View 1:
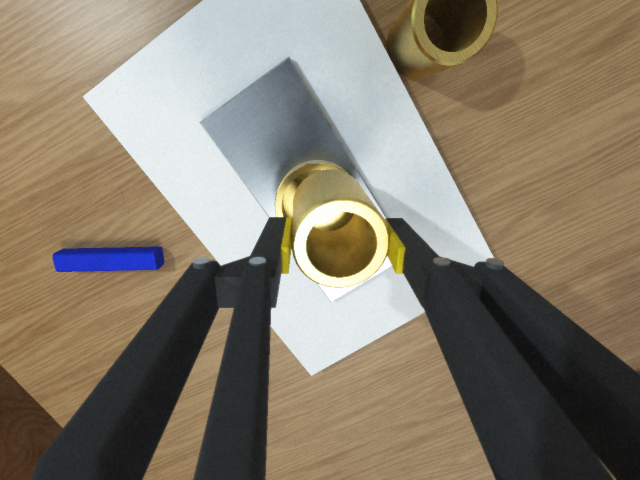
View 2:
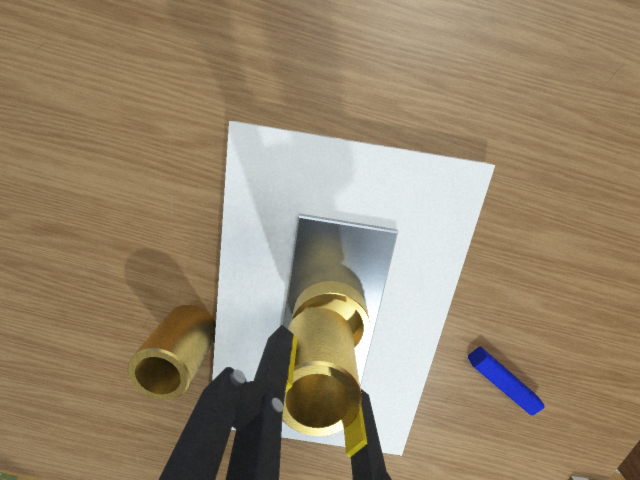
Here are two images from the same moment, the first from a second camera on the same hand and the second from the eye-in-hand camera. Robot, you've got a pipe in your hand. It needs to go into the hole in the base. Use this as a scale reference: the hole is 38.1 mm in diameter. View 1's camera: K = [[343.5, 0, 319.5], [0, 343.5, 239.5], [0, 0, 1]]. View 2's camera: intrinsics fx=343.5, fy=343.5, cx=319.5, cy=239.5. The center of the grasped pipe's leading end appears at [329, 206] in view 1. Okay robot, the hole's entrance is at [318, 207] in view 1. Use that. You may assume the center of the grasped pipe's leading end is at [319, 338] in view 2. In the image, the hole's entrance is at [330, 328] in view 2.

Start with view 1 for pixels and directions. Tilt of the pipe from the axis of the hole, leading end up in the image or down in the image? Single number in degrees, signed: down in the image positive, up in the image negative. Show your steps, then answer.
Leading end at [329, 206]
30 mm back along its center line: [336, 228]
If it were straight, that would be at [333, 223]
The difference has a component of 5.3 px down in the image
At about 2.38 px/mm, that's 5.3 / 2.38 = 2.2 mm
Its rear end leans asin(2.2 / 30) = 4° that way, so its leading end points up in the image
Answer: -4

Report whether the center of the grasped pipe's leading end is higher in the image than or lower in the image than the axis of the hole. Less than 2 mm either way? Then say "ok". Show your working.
Leading end at [329, 206], hole at [318, 207]
Gap along the axis ≈ 10.9 mm
Pushed straight in, it lands at [328, 201]
Its miss has a component of 5.8 px up in the image
Scale that way ≈ 1.9 px/mm
Offset = 5.8 / 1.9 = 3.1 mm
Answer: Higher

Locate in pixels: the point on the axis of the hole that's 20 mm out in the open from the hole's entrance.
[319, 217]

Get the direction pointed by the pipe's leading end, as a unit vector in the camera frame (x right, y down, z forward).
[-0.07, -0.39, 0.92]

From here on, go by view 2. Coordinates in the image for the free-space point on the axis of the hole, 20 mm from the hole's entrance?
[330, 351]

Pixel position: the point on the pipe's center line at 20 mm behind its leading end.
[318, 360]

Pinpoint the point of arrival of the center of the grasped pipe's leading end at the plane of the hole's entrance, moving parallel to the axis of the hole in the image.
[320, 326]

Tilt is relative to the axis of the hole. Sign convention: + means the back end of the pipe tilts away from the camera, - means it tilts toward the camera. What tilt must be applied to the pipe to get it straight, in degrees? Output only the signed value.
+5

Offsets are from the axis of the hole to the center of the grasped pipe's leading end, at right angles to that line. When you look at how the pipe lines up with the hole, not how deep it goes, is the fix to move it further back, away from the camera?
Yes

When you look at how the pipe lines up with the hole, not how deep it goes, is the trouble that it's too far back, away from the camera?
No
